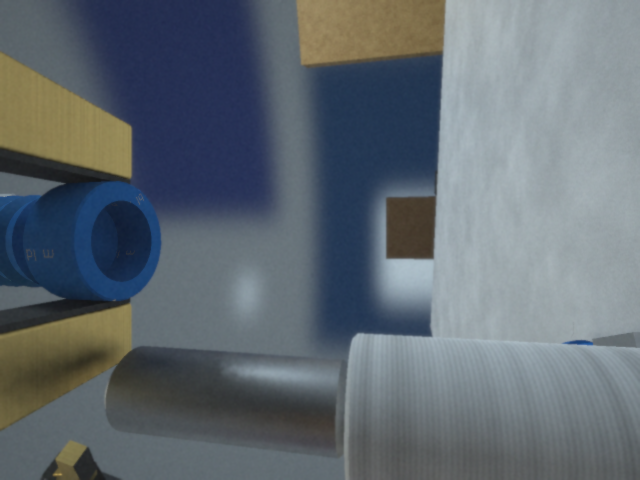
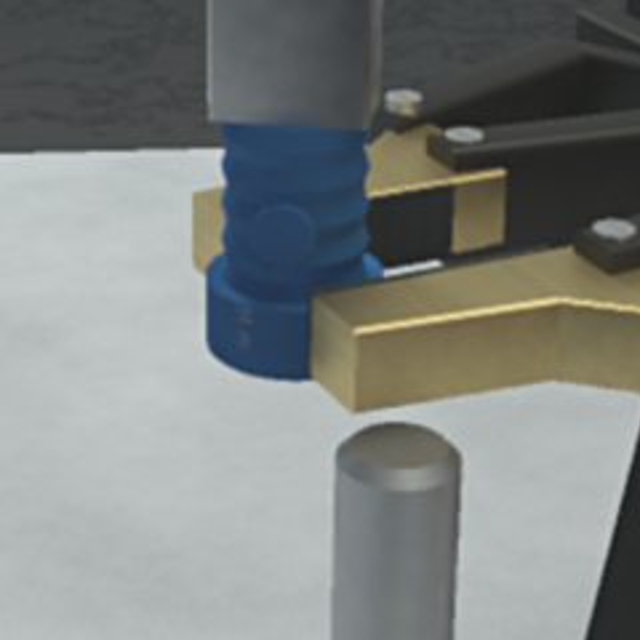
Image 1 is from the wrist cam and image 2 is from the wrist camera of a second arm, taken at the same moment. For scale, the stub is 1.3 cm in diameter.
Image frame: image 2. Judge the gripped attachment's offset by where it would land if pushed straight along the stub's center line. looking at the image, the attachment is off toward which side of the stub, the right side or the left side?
the left side
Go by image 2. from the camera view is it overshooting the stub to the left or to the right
to the left
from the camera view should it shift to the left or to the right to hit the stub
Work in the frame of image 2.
to the right
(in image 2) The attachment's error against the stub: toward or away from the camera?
Away
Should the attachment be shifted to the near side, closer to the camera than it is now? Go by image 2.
Yes
